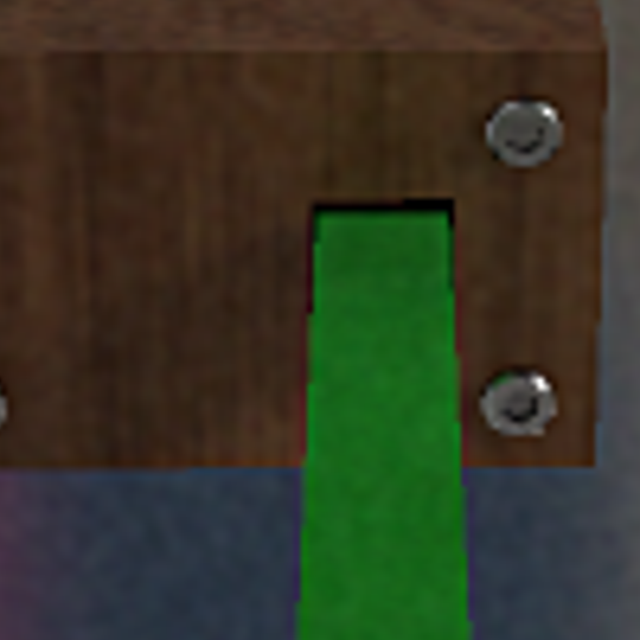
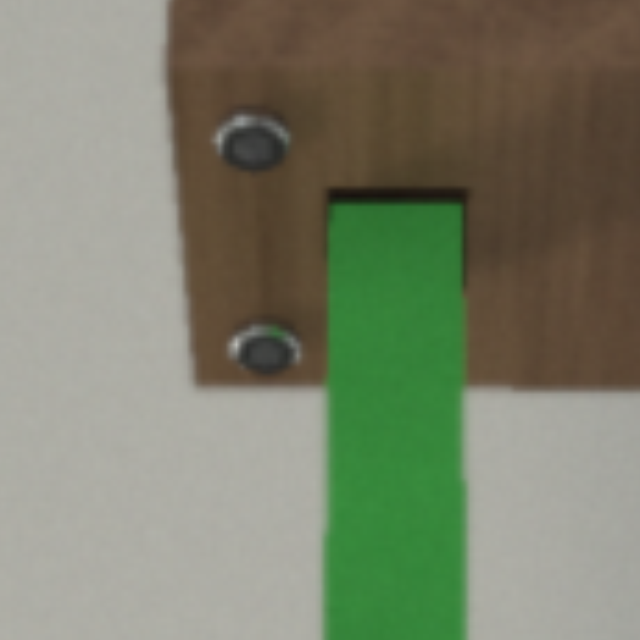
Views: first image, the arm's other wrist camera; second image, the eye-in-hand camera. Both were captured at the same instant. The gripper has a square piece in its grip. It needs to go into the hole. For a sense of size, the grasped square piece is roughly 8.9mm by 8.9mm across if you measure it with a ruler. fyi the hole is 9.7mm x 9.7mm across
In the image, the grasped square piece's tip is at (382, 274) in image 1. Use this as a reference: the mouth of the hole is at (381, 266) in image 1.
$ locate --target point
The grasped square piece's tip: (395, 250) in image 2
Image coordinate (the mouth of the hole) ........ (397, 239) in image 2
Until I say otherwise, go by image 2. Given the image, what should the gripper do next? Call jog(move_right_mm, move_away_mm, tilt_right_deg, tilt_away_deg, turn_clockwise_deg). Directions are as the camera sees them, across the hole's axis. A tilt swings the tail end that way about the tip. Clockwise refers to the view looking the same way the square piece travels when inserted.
jog(0.1, 0.1, 0, 0, 0)
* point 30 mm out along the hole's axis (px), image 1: (382, 466)
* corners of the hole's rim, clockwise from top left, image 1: (309, 200), (454, 199), (452, 331), (310, 331)
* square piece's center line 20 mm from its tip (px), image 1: (383, 404)
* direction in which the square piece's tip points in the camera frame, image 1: [0.00, -0.49, 0.87]
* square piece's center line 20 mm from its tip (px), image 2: (395, 474)
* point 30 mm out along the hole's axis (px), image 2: (395, 585)
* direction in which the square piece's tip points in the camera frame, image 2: [0.00, -0.86, 0.51]
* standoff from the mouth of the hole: 0.0011 m
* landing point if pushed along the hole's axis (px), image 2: (396, 238)
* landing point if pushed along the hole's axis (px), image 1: (382, 268)
